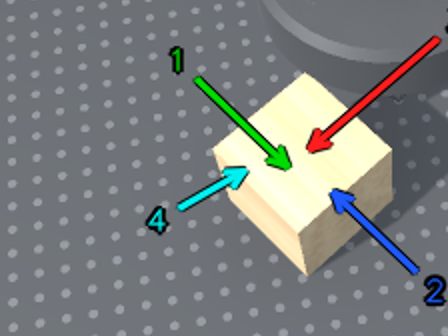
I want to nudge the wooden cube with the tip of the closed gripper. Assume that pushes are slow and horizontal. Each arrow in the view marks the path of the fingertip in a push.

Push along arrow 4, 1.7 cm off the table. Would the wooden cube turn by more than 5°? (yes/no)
yes

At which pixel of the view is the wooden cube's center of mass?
(306, 175)

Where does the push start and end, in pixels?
From (180, 207) to (243, 171)
